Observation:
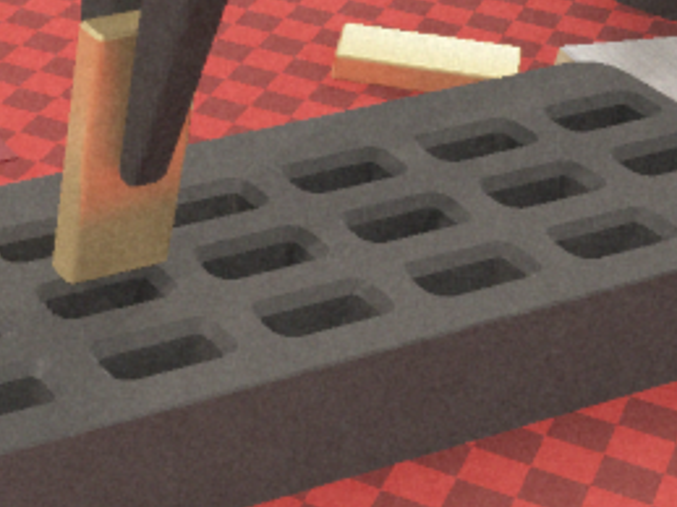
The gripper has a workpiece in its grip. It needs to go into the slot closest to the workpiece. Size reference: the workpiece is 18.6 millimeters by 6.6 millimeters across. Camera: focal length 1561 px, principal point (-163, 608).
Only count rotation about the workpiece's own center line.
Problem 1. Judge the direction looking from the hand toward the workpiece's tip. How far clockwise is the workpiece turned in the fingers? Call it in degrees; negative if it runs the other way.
0
